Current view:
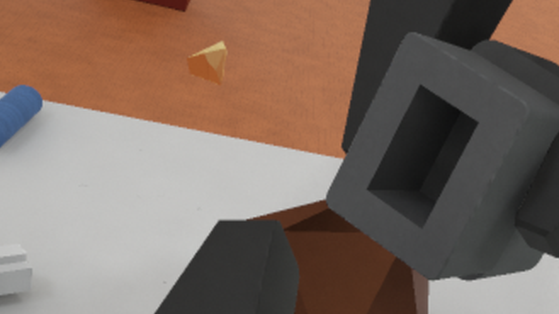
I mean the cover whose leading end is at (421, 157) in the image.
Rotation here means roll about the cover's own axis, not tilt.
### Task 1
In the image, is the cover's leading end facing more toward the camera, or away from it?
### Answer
Toward

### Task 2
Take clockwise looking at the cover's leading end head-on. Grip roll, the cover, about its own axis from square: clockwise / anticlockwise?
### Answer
Clockwise
